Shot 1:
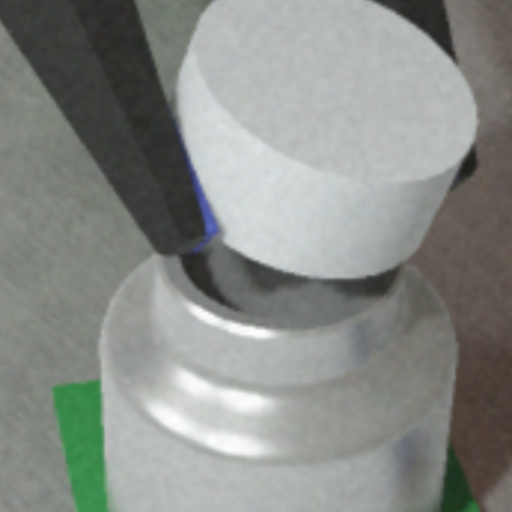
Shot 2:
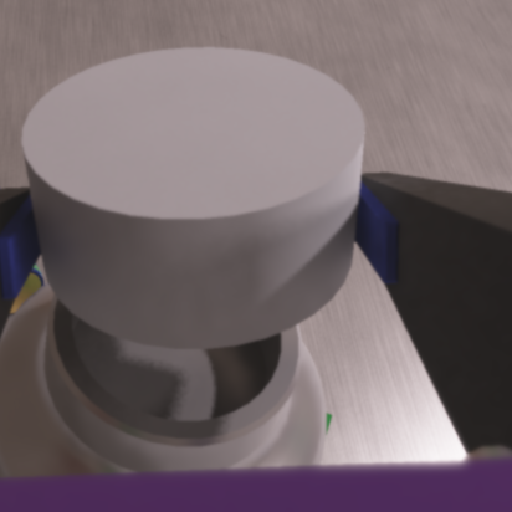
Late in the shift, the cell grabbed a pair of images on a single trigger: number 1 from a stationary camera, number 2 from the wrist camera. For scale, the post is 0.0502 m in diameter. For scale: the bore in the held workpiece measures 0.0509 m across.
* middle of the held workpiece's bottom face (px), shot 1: [294, 174]
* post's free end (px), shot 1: [281, 249]
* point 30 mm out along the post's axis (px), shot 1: [285, 128]
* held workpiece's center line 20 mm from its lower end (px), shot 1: [328, 97]
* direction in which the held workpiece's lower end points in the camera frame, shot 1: [-0.29, 0.70, 0.65]
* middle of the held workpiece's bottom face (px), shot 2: [197, 241]
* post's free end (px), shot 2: [178, 325]
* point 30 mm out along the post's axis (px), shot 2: [208, 223]
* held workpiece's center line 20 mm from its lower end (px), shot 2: [193, 145]
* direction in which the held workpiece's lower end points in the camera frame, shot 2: [0.04, 0.81, 0.58]
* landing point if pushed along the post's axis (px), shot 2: [178, 310]
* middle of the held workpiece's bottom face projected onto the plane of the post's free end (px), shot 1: [291, 258]

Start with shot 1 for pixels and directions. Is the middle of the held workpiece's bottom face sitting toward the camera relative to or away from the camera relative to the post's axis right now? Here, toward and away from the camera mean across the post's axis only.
toward

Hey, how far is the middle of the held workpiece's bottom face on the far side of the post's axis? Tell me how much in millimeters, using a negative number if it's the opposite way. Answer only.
-2.8

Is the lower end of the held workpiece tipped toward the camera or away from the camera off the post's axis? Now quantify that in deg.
away, 3 degrees

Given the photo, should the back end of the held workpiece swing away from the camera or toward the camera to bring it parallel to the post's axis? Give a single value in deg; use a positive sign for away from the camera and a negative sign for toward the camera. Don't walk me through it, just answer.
3

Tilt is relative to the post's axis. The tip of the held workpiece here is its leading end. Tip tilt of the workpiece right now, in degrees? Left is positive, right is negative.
+17°

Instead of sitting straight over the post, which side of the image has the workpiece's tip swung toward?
Left

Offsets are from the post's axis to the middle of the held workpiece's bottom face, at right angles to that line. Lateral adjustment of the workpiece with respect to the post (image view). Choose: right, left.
Left

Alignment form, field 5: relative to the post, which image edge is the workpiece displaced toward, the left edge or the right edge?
Right edge

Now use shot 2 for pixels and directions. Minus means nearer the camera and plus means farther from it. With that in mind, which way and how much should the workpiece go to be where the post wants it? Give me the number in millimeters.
-3.4 mm

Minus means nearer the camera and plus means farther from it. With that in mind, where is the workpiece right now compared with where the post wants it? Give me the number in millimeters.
+3.4 mm
